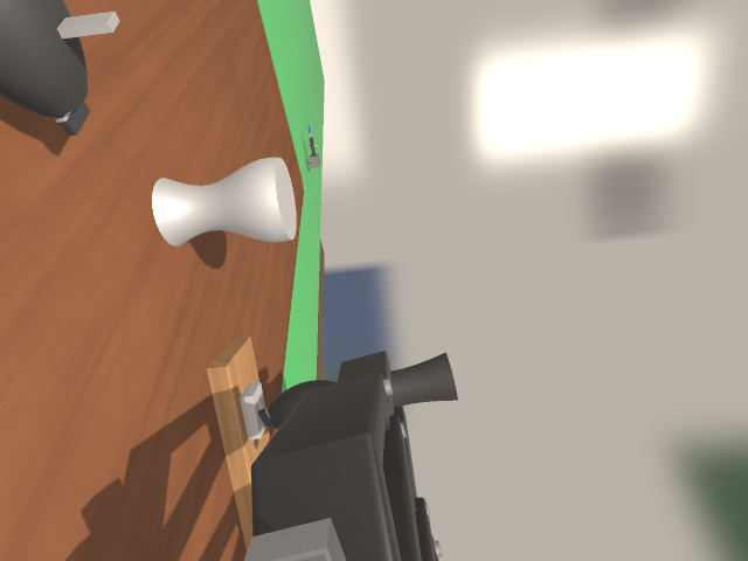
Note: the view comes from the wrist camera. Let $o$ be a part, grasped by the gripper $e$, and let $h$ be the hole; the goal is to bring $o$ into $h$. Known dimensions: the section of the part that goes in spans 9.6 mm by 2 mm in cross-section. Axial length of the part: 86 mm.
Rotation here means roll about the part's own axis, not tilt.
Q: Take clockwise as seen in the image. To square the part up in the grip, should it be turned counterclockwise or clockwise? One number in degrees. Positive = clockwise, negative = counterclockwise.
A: +21
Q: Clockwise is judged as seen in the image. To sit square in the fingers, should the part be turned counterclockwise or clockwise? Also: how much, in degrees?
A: clockwise, 21°
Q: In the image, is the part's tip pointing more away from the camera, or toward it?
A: away
